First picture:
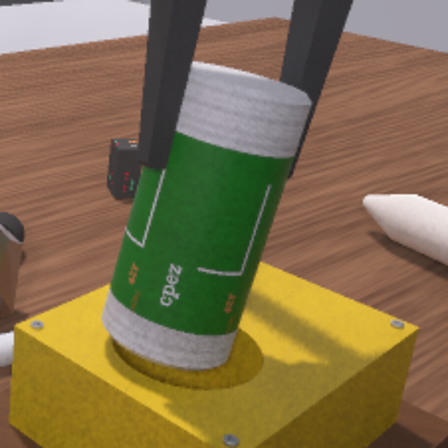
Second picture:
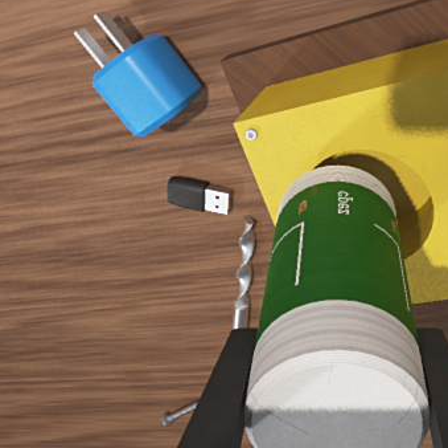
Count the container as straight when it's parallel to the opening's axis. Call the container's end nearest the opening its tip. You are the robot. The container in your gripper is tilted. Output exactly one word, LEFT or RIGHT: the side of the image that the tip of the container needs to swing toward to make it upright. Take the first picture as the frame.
RIGHT

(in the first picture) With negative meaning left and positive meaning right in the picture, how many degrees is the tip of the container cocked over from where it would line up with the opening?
-9°

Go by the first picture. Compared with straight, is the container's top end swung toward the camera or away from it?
The top end is swung away from the camera.

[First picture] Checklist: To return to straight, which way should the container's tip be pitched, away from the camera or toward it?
The tip should be pitched 7° away from the camera.

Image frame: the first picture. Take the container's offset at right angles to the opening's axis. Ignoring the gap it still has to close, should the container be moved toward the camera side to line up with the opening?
No

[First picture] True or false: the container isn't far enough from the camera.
True

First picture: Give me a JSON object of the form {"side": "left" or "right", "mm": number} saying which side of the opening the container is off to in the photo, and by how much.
{"side": "left", "mm": 7.8}

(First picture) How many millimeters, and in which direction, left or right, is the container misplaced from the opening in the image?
7.8 mm, left
